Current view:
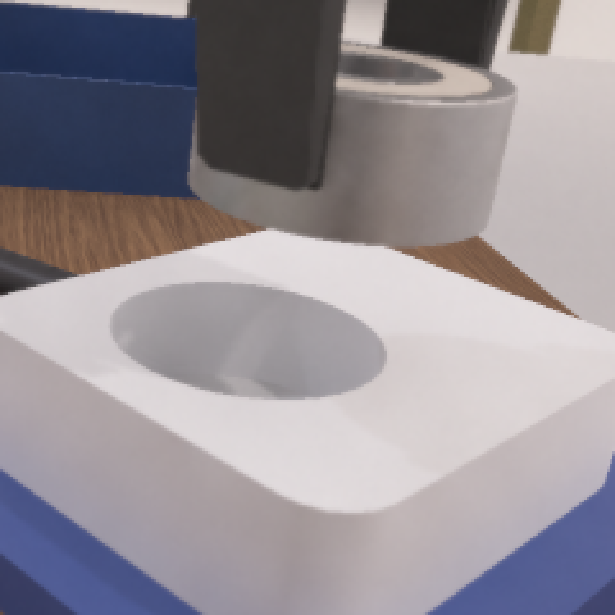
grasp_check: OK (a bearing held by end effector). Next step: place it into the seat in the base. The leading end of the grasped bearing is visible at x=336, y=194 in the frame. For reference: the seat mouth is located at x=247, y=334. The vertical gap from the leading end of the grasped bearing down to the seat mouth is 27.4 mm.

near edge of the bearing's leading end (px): x=334, y=241
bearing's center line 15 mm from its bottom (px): x=352, y=96
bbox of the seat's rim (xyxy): [109, 282, 386, 399]
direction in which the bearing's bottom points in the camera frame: [-0.10, 0.91, 0.41]
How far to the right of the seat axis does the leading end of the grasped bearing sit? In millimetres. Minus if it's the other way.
10.8
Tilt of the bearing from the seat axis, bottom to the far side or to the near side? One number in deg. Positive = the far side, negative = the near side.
0
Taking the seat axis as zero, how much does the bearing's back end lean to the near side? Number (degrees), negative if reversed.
0
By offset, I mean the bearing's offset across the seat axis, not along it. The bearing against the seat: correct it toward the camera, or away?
away
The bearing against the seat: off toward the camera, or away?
toward the camera
